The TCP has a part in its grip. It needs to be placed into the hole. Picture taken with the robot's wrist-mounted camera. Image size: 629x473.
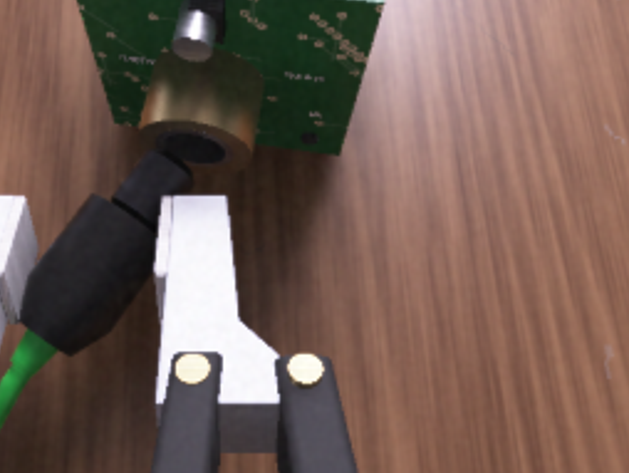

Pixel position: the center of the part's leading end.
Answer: (175, 161)
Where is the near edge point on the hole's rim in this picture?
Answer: (197, 135)
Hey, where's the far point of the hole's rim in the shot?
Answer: (191, 161)
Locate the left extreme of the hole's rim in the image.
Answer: (163, 142)
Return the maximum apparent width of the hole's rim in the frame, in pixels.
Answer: 64 px
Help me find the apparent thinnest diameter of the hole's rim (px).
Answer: 28 px
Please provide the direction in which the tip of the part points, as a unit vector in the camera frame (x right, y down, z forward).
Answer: [0.56, -0.79, 0.24]
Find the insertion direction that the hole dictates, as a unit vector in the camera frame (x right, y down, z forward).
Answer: [0.16, -0.91, 0.39]
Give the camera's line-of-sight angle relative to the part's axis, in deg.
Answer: 77°
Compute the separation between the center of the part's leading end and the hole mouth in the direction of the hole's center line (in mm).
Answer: 1.8 mm
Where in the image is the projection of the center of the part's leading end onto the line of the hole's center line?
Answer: (192, 158)
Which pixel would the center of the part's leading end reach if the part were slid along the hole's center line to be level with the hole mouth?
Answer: (177, 152)
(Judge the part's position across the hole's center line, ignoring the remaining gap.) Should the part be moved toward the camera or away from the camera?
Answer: toward the camera
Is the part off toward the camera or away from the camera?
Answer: away from the camera
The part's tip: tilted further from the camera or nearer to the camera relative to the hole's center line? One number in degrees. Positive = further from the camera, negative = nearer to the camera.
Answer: -10
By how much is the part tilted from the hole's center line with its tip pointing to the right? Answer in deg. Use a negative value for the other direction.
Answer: 24
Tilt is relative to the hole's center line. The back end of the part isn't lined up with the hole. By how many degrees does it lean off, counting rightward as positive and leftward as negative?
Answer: -24°
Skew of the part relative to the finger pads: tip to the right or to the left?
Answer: right
